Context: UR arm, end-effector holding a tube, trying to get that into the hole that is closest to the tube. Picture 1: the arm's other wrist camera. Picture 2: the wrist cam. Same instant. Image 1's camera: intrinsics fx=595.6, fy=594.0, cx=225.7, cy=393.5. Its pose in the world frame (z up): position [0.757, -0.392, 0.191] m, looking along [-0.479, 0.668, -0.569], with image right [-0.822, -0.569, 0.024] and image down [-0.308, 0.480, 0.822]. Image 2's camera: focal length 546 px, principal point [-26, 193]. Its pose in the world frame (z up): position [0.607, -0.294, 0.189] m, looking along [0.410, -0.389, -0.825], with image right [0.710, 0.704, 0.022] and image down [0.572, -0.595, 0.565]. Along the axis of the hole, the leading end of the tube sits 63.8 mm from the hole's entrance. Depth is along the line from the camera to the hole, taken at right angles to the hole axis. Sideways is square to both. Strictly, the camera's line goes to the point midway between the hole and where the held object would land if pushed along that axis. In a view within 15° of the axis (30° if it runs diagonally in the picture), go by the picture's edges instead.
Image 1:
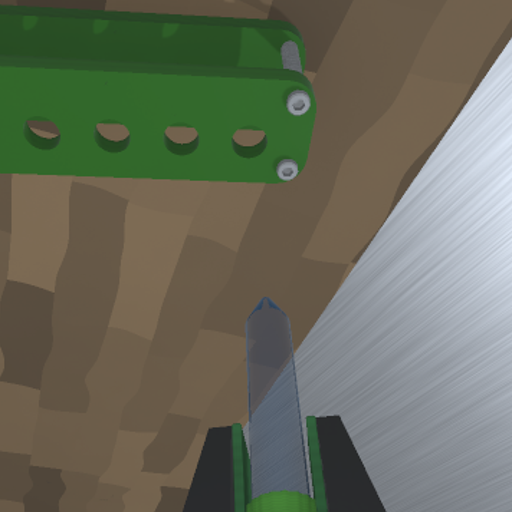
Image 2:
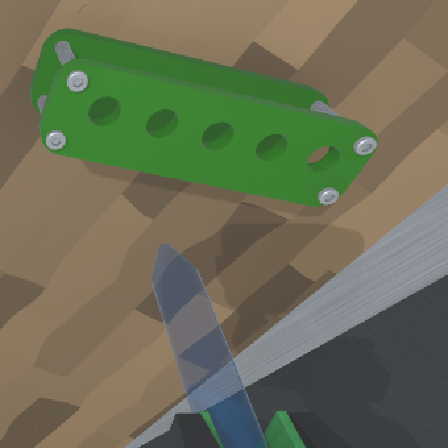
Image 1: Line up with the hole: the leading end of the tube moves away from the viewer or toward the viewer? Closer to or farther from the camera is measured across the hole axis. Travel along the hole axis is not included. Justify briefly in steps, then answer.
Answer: Image 1: tip at [265, 301], hole at [249, 142]
Image 2: tip at [164, 247], hole at [104, 111]
Let g be the gap along the axis, d the offset away from image 1's camera, and s the offset to the right in image 1
s ≈ 0.8 mm
In image 1 it looks 33.1 mm out along the axis: 0.54 g + 0.84 d = 33.1
In image 2 it looks 32.1 mm out along the axis: 0.49 g - 0.72 d - 0.49 s = 32.1
Solving: g = 63.9 mm, d = -1.7 mm
=> Away

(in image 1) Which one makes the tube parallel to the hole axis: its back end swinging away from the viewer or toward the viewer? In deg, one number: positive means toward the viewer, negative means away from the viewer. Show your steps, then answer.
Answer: If it were straight, the tube would be seen about 47° from end-on
It's seen about 37° from end-on
Its back end leans 47 - 37 = 10° toward the viewer, so its tip points away from the viewer
=> -10

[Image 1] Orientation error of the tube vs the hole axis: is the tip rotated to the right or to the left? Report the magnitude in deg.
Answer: 0°
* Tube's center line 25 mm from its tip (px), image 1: [271, 379]
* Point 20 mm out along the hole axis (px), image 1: [252, 185]
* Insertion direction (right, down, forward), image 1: [-0.02, -0.82, 0.57]
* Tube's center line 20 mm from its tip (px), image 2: [192, 326]
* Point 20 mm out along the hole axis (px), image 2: [120, 142]
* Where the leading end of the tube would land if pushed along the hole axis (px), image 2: [101, 115]
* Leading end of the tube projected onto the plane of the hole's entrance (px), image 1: [251, 137]

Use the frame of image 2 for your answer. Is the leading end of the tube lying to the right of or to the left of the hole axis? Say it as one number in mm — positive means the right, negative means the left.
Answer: -1.5
